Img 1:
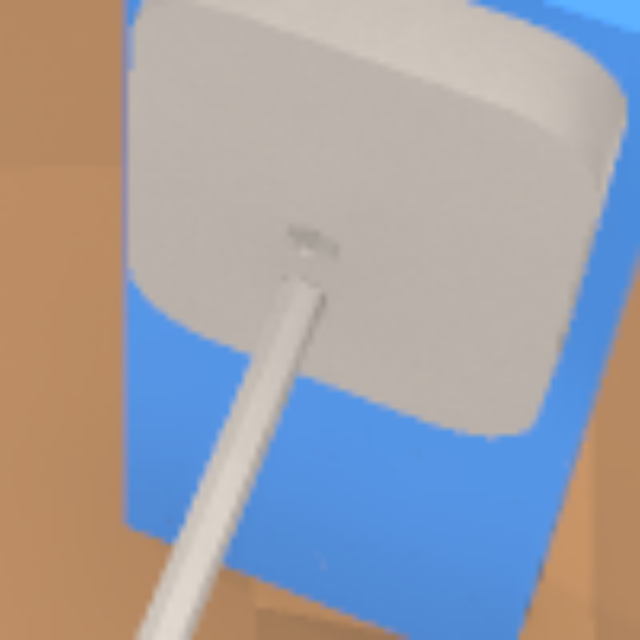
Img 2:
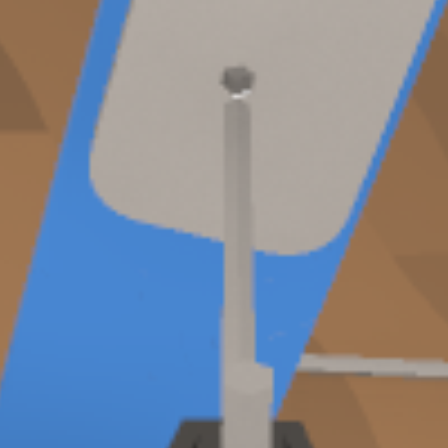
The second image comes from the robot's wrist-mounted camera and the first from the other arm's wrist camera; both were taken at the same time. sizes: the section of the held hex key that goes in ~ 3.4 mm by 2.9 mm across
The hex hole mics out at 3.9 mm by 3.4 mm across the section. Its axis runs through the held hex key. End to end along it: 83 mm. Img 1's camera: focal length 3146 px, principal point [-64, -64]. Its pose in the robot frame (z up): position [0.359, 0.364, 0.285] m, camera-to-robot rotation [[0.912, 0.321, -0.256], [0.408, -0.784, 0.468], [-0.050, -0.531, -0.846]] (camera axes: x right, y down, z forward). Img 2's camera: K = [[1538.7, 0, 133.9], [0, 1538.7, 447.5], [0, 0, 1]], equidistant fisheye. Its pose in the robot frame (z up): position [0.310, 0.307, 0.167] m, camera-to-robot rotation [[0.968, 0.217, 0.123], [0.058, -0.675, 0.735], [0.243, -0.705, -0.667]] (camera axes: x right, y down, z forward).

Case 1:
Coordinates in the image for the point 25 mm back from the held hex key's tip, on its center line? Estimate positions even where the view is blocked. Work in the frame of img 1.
[178, 602]
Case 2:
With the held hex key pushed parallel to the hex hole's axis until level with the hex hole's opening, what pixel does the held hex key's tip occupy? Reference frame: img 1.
[318, 261]
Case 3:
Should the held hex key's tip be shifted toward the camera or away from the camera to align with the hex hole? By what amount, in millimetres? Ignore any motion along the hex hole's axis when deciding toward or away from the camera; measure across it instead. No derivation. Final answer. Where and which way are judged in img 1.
Toward, 2.3 mm
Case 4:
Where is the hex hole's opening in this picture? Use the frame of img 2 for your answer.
[237, 81]
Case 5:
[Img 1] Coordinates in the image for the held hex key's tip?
[306, 288]
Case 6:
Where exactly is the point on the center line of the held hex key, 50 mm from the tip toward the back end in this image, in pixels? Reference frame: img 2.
[238, 397]
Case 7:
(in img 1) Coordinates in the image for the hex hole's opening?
[312, 243]
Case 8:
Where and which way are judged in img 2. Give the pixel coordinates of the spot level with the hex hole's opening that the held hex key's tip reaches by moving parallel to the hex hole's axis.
[236, 99]
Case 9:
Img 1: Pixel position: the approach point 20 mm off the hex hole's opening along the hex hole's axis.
[208, 490]
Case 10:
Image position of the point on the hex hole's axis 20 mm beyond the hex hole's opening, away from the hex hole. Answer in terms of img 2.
[237, 174]
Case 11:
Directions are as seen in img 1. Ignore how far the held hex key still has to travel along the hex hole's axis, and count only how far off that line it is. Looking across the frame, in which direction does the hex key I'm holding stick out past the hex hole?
To the right.
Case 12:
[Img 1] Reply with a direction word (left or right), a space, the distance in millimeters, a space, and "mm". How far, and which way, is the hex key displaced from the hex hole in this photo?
right 0.8 mm
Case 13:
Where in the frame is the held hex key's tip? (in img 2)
[236, 109]
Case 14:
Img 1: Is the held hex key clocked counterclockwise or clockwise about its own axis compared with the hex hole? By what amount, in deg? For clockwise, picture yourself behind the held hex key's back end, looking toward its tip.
Unclear from this view: somewhere between 10.0° counterclockwise and 50.0° counterclockwise. A closer look or another angle would help.
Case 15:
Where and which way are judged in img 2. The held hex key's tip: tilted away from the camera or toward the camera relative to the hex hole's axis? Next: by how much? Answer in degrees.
Toward, 0.3°
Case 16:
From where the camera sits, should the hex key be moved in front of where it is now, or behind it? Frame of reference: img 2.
in front
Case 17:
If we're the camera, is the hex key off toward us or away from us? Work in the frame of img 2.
away from us
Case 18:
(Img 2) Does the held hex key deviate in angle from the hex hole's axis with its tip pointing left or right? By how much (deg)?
Left, 0.5°
